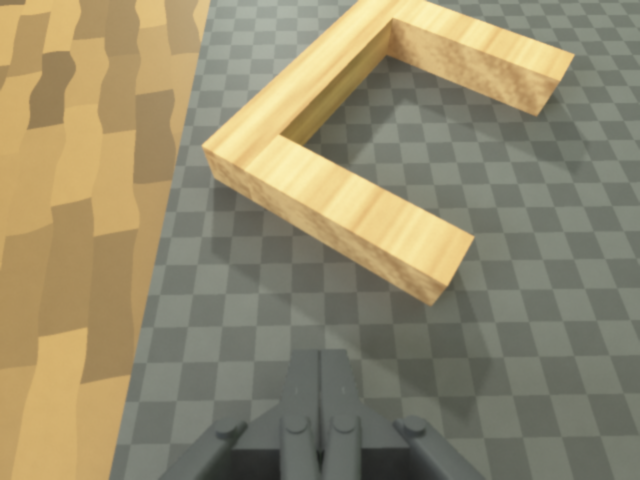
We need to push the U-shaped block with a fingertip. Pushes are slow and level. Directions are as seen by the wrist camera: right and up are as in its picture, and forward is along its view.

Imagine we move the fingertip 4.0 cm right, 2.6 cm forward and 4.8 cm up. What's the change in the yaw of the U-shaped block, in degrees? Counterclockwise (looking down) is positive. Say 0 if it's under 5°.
12

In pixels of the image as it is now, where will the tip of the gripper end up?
[424, 227]

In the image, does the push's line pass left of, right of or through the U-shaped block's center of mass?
Right of it

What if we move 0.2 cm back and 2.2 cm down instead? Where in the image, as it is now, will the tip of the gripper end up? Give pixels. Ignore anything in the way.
[319, 453]

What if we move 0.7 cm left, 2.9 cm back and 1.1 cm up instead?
[291, 378]
